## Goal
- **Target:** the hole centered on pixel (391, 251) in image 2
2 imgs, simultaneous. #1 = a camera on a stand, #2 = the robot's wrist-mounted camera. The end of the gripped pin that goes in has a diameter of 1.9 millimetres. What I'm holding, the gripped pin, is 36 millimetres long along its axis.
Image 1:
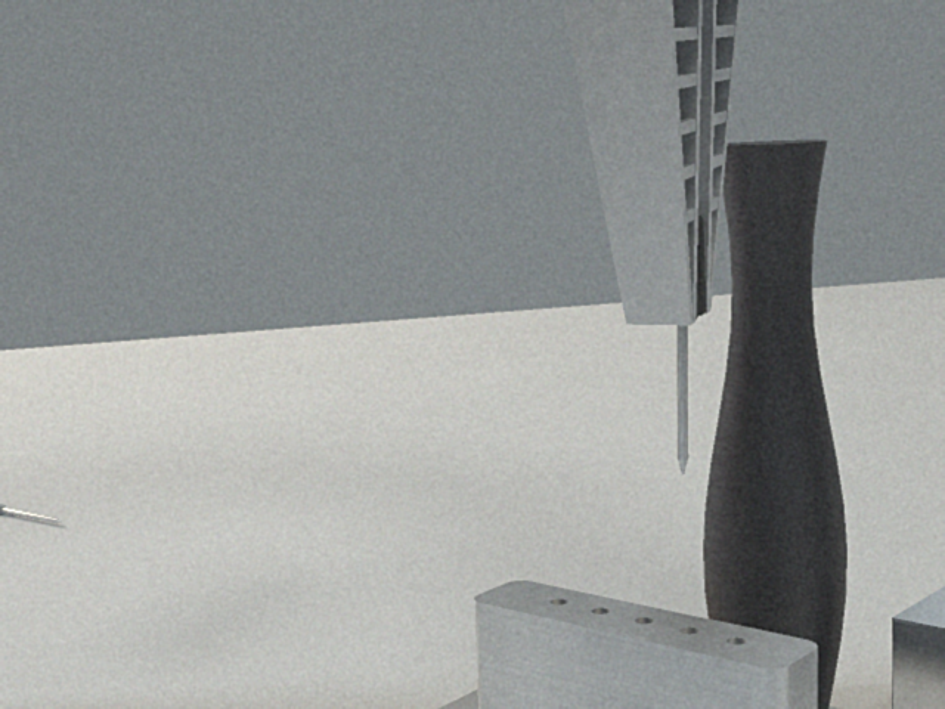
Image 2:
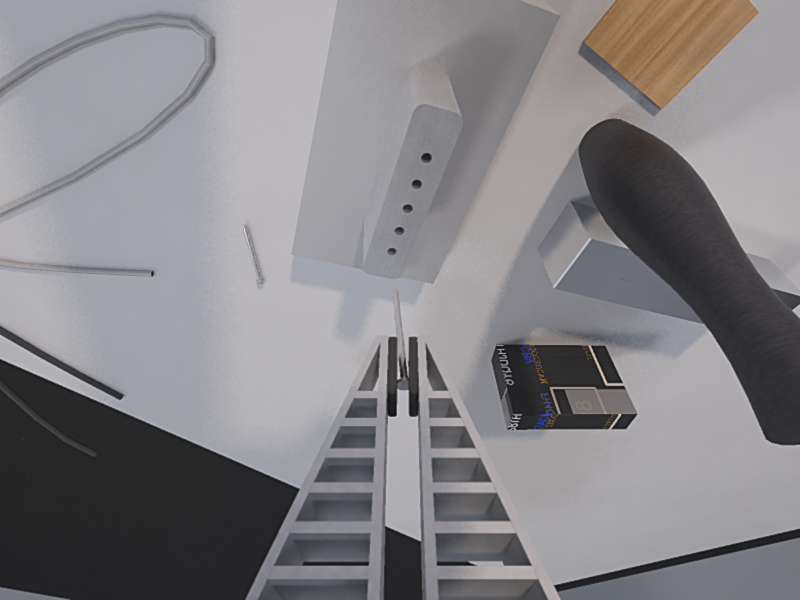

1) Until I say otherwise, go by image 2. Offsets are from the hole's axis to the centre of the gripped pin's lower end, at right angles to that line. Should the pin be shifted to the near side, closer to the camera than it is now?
No

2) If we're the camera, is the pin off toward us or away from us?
toward us

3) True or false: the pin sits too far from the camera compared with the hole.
False

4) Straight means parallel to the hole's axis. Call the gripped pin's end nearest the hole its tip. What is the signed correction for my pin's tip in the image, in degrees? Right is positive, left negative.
2°

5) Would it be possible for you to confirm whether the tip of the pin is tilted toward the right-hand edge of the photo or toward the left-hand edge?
It is tilted toward the left-hand edge.
